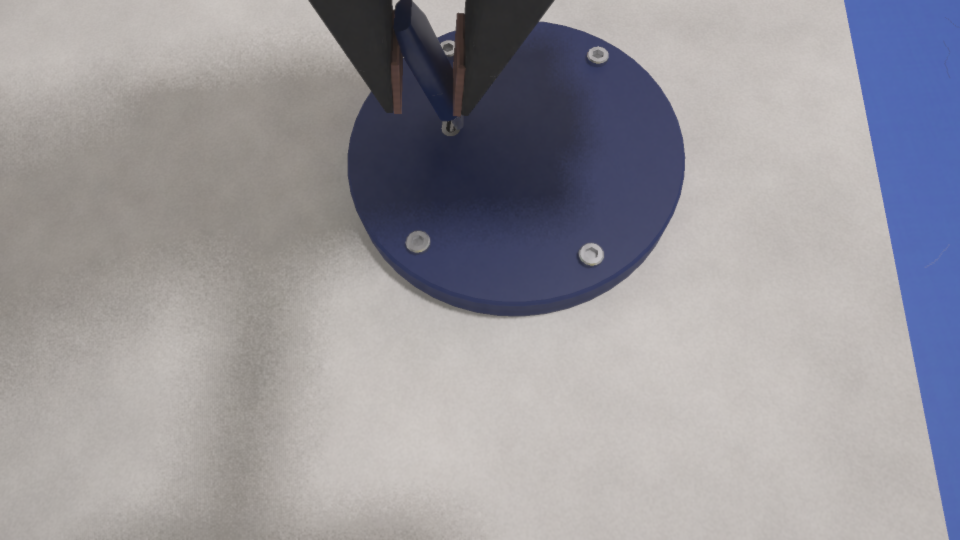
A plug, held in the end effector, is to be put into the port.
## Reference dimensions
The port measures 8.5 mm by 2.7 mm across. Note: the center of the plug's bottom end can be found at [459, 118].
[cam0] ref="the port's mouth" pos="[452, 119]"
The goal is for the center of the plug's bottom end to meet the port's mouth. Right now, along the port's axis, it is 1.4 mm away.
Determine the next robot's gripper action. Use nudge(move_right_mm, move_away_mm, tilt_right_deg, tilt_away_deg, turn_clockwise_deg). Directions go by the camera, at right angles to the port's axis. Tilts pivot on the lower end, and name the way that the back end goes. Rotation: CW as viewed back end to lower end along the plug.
nudge(-2.0, 0.9, 15, -5, 7)
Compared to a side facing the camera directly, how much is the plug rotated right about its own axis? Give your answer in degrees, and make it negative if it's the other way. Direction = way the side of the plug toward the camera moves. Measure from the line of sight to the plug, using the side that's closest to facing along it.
-22
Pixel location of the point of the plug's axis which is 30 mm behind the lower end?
[414, 35]
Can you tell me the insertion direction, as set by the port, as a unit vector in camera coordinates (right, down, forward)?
[0.05, 0.38, 0.92]
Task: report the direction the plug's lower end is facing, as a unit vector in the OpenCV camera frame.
[0.31, 0.40, 0.86]
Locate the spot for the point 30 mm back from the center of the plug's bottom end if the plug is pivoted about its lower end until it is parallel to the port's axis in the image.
[448, 35]
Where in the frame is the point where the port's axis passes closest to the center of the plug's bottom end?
[451, 116]
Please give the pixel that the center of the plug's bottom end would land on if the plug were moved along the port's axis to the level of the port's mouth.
[459, 121]
